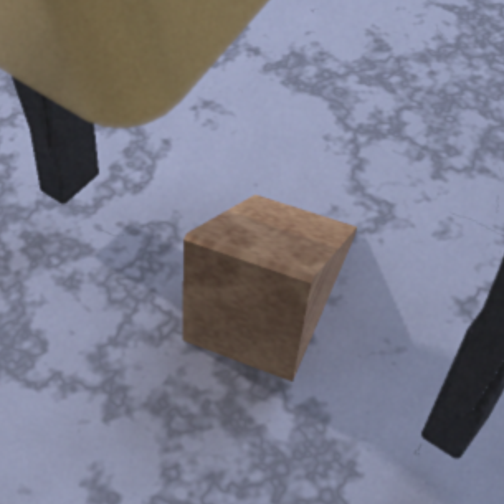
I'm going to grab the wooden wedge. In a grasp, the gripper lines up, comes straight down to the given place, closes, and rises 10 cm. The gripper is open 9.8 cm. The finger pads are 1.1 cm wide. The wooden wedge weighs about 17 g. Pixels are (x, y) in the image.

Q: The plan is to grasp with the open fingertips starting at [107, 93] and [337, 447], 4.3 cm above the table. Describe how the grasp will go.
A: The fingers miss it, and close on air.
